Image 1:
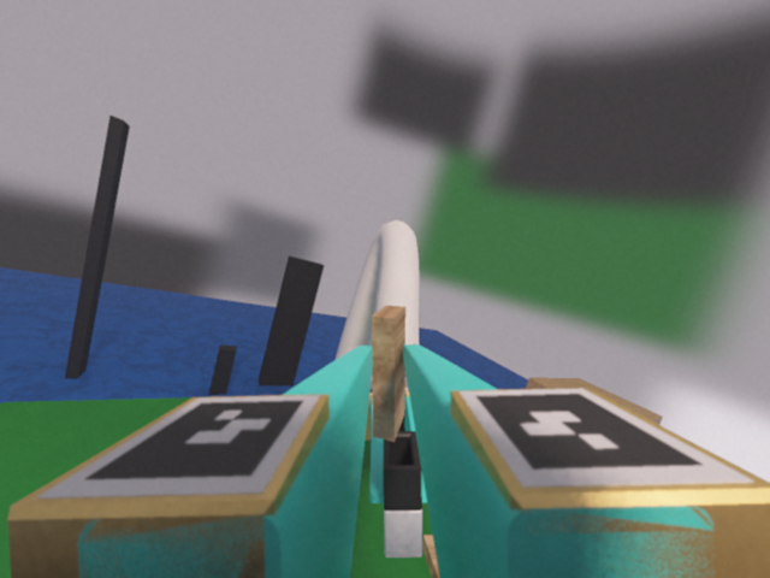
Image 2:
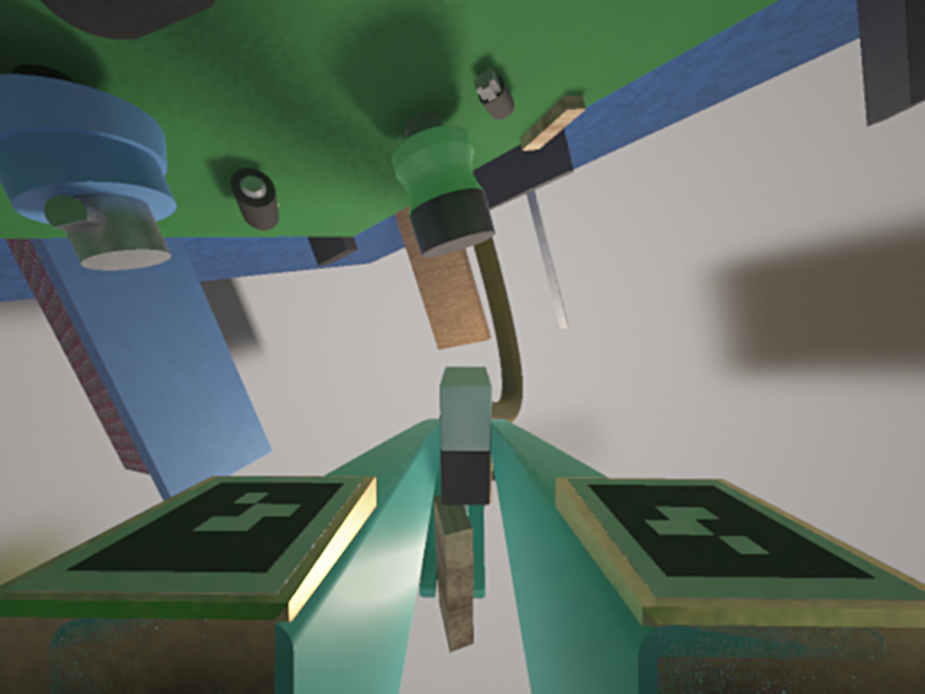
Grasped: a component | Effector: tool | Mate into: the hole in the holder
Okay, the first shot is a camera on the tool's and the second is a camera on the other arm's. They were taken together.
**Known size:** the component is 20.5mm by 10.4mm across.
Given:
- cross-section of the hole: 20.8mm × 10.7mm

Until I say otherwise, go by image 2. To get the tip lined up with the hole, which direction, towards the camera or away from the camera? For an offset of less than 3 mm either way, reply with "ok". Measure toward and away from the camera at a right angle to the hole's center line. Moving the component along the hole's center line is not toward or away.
ok

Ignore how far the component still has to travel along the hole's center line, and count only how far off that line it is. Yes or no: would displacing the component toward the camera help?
No

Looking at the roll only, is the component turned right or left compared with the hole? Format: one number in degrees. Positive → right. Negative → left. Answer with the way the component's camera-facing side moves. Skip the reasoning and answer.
17

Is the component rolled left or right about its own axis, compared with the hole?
right

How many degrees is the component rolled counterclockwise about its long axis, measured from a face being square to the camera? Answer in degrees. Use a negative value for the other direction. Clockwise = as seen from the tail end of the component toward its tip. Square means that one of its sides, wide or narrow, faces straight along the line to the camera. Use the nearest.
-13

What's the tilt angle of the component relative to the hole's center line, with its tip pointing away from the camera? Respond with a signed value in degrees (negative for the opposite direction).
-6

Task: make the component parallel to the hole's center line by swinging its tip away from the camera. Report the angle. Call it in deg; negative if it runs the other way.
6

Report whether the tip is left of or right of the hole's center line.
left

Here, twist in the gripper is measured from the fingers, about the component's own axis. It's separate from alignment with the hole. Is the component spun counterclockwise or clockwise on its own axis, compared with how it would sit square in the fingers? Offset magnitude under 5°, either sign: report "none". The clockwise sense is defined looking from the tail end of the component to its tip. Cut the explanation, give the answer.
clockwise

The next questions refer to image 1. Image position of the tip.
(389, 424)

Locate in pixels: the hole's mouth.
(400, 448)

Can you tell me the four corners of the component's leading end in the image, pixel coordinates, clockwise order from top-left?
(385, 410), (404, 414), (394, 441), (373, 436)

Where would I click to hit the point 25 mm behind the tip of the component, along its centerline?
(389, 379)

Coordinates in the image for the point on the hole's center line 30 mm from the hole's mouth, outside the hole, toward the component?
(400, 390)

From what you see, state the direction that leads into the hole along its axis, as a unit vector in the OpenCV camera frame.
[0.02, 1.00, 0.09]

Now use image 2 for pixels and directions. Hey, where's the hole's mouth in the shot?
(465, 482)

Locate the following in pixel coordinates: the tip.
(451, 511)

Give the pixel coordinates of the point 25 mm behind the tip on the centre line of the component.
(453, 561)

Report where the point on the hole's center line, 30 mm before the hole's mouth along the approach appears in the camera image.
(465, 549)

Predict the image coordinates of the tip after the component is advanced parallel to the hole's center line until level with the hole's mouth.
(451, 485)

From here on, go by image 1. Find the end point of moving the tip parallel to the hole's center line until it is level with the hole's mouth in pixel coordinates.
(390, 445)
